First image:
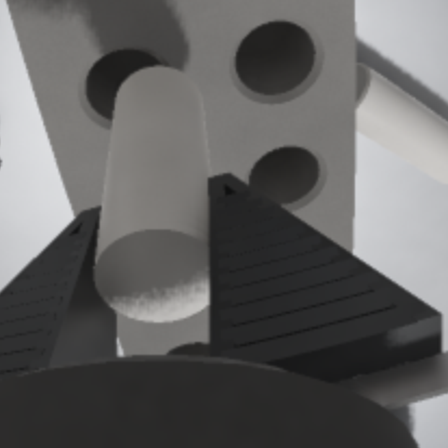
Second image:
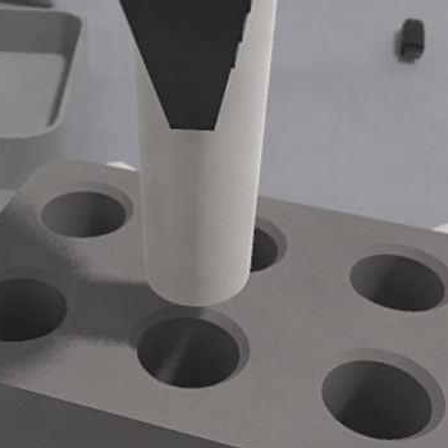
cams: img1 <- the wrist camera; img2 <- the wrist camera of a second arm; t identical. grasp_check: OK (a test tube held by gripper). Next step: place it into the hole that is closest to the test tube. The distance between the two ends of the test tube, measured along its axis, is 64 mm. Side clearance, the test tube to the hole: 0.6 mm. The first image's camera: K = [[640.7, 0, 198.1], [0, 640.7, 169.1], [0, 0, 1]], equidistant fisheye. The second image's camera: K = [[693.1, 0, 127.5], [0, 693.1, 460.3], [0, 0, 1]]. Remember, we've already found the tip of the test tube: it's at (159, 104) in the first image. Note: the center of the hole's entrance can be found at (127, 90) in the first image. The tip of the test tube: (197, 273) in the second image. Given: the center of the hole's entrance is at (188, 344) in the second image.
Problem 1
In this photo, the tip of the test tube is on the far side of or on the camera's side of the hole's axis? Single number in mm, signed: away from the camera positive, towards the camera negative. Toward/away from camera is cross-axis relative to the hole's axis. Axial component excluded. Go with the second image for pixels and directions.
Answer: 8.0
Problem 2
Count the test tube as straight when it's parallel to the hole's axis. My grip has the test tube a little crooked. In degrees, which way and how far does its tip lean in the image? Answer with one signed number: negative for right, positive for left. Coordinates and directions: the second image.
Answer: -4°
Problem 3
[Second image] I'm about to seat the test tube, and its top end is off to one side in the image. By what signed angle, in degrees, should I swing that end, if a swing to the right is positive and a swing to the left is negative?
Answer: 4°
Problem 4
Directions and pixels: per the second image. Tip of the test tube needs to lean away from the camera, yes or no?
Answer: No
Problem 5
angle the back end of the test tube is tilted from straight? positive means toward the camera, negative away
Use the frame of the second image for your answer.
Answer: +4°
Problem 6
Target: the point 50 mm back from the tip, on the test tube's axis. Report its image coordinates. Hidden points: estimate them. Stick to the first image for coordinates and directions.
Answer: (158, 227)
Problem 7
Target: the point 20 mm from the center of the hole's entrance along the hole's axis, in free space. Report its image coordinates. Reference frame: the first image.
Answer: (131, 129)
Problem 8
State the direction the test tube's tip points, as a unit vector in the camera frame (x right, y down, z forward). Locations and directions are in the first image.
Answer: [-0.05, -0.56, 0.83]
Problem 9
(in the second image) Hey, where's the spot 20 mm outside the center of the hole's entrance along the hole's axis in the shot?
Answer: (197, 271)
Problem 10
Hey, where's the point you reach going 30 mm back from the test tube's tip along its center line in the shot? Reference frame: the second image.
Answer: (199, 144)
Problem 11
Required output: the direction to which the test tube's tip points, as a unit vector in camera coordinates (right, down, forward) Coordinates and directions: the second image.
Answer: [0.07, 0.56, 0.83]
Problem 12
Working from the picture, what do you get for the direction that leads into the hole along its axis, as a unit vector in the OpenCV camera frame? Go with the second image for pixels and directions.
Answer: [-0.01, 0.61, 0.79]
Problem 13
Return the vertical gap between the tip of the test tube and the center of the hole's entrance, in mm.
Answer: 13.4 mm
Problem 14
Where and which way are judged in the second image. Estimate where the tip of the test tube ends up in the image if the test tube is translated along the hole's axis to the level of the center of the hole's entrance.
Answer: (191, 321)
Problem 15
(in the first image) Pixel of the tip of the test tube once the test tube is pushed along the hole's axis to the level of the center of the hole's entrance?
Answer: (154, 79)
